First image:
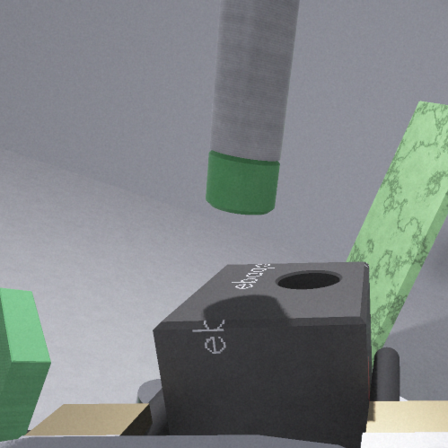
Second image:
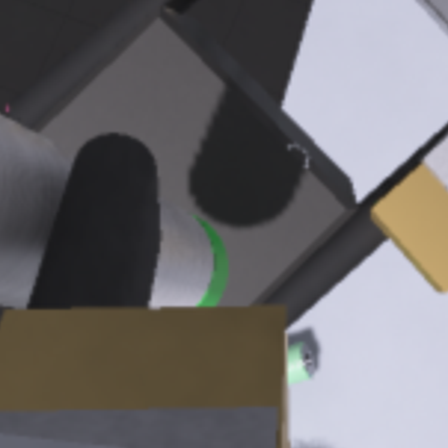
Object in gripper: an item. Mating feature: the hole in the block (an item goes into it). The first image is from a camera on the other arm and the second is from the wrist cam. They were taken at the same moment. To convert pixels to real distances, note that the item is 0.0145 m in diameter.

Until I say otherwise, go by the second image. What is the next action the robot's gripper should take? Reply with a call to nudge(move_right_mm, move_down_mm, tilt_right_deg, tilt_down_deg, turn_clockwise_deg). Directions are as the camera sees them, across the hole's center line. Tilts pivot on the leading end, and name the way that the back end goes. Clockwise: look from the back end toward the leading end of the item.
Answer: nudge(-13.3, -5.3, 6, 11, 0)
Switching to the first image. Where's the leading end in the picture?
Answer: [240, 207]
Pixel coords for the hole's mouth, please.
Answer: [309, 279]
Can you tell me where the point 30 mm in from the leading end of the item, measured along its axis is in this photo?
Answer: [254, 62]
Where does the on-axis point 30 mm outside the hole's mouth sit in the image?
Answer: [300, 153]
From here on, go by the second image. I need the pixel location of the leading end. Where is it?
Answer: [173, 269]
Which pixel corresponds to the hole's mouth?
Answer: [91, 213]
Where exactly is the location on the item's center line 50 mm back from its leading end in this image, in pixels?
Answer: [70, 236]
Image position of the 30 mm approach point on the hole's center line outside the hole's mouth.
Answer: [54, 236]
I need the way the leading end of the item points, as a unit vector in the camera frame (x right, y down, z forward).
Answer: [0.11, 0.28, 0.95]
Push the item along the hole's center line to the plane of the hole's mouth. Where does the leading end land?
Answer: [186, 252]
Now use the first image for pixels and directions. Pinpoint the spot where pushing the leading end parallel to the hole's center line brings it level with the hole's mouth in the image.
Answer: [248, 287]
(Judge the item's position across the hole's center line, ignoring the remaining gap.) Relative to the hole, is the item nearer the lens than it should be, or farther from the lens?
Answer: Nearer
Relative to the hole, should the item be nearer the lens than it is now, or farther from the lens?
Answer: Farther
